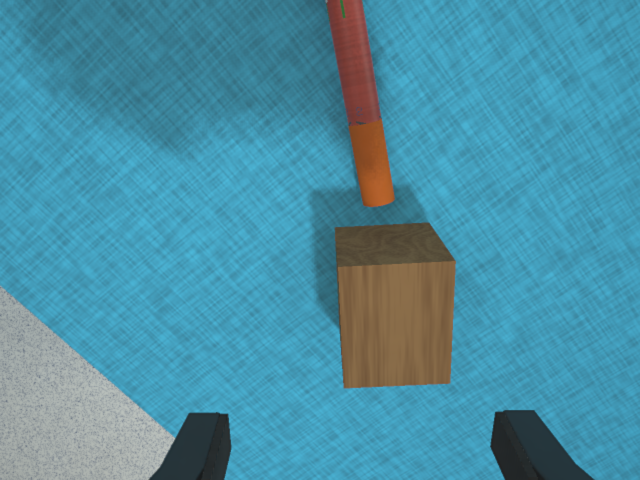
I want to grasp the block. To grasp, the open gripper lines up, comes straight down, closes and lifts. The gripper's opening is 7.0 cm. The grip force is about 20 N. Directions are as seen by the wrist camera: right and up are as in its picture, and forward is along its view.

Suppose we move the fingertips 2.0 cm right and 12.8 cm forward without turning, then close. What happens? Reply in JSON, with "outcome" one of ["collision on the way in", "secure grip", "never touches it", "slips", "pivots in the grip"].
{"outcome": "secure grip"}

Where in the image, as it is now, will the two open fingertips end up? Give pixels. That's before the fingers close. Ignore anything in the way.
[312, 336] and [443, 335]

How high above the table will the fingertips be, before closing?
1.9 cm

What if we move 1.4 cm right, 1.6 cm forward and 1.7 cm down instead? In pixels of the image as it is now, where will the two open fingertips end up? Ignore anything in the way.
[286, 464] and [519, 462]
